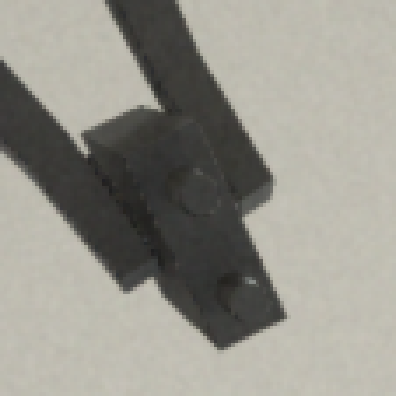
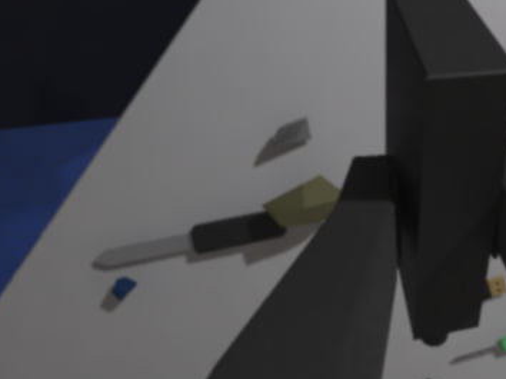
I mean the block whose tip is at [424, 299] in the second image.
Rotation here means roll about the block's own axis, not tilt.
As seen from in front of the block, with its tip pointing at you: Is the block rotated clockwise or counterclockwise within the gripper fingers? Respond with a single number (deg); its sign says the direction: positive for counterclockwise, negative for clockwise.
-7

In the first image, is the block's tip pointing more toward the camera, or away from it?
Toward
